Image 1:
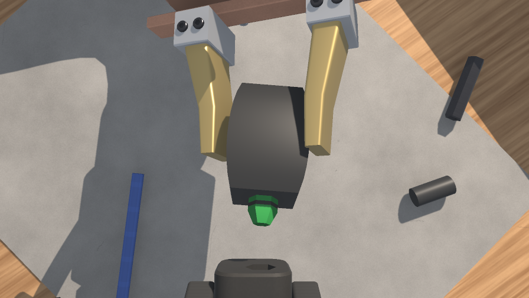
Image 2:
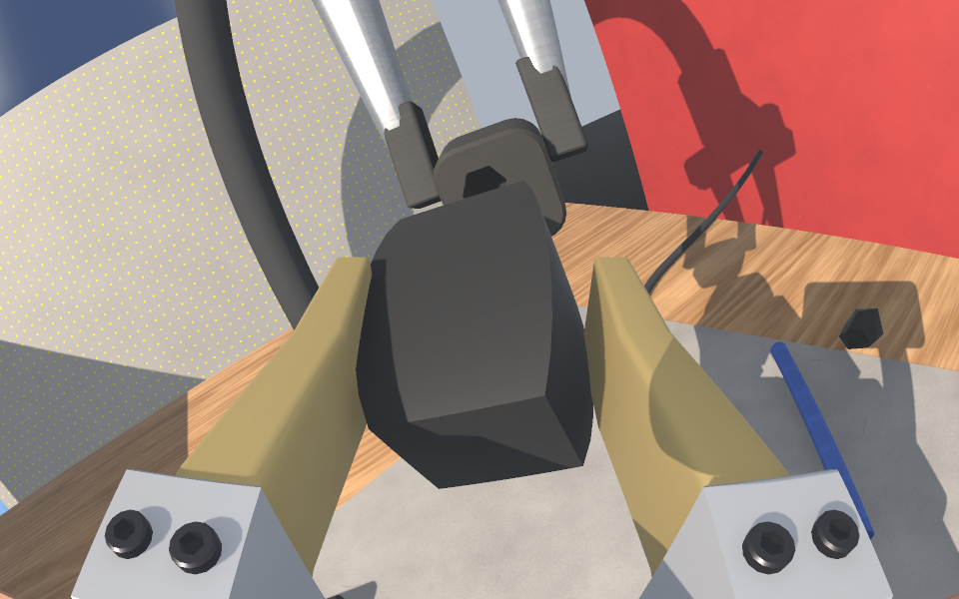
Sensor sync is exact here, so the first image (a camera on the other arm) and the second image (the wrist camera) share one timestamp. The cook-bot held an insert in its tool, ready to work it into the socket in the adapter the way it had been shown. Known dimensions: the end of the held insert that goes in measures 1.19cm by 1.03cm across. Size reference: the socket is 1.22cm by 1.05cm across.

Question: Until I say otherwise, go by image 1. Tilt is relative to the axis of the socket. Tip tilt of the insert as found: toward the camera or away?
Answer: As found, the tip is tilted 18° toward the camera.
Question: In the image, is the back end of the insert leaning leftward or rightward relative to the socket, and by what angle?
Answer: Rightward, 4°
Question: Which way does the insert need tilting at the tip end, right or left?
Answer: Right
